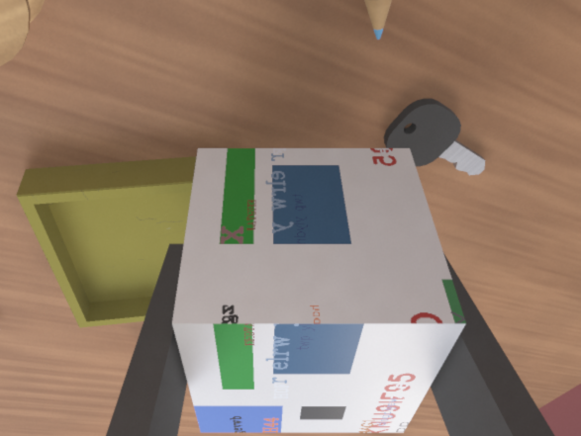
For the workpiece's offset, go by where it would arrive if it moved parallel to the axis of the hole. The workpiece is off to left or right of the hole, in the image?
Right
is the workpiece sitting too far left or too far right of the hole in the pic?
too far right
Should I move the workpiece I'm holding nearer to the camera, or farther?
I should move it farther.
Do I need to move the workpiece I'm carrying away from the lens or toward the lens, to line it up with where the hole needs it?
I need to move it away from the lens.
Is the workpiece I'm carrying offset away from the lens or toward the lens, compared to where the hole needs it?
It's offset toward the lens.
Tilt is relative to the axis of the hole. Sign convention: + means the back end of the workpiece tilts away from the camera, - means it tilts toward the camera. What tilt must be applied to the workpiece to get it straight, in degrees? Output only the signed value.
-3
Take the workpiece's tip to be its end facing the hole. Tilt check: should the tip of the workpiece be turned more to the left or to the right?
left
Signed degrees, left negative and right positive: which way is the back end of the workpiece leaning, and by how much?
-7°
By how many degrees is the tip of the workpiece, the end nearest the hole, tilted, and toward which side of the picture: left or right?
7° to the right
